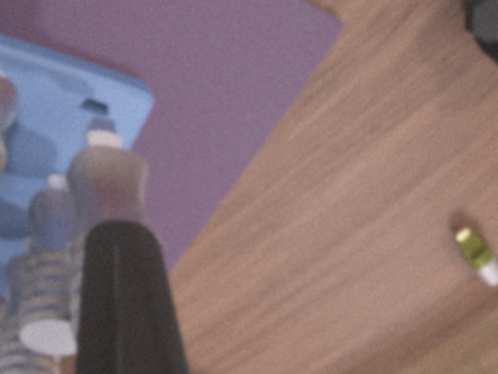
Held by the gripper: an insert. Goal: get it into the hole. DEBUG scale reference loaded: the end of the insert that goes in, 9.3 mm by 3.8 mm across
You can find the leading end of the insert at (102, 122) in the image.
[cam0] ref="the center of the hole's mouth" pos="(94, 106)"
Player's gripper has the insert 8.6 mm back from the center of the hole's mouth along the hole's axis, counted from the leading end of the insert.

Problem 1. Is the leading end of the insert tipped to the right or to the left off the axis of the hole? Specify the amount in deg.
Left, 1.1°
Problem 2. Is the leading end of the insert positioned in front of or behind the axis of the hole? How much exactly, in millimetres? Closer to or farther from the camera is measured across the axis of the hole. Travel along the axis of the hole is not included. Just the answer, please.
Behind, 0.6 mm
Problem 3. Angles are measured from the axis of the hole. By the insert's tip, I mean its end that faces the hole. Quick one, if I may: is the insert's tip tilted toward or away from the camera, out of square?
Toward
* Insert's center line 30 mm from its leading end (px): (108, 191)
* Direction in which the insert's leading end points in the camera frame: [-0.11, -0.76, 0.65]
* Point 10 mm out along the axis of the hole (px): (95, 123)
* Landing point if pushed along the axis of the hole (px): (102, 108)
